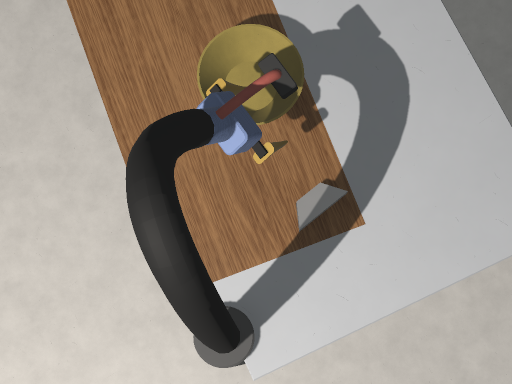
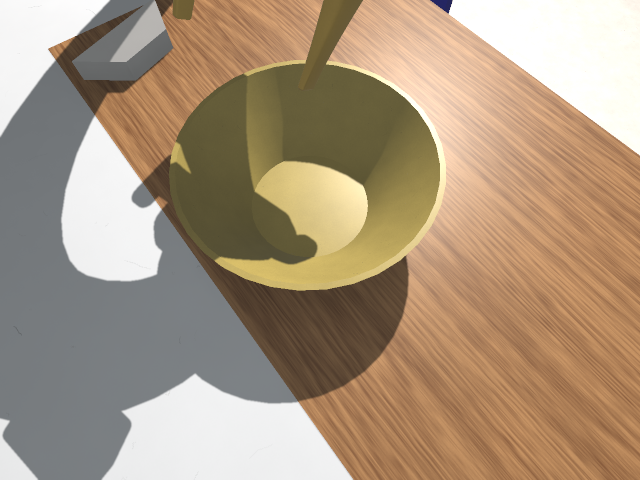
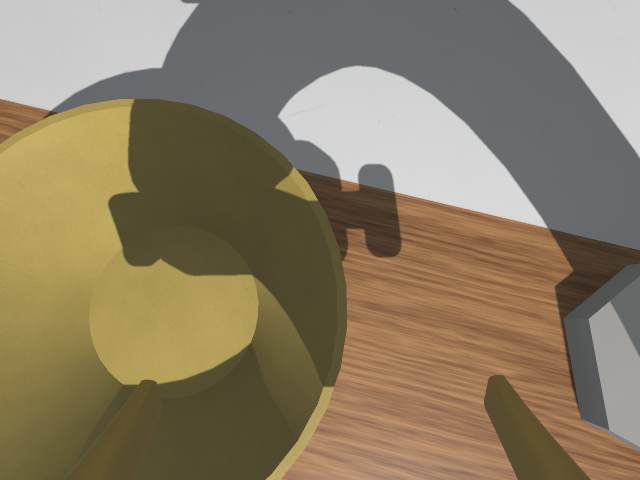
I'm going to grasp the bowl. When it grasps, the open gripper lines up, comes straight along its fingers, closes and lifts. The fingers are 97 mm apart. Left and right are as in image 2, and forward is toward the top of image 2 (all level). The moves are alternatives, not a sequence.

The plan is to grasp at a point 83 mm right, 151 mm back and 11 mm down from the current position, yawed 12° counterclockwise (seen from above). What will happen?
The fingers miss it, and close on air.

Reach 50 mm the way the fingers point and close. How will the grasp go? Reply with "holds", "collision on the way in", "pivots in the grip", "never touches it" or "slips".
pivots in the grip

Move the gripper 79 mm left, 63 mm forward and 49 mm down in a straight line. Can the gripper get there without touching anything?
No
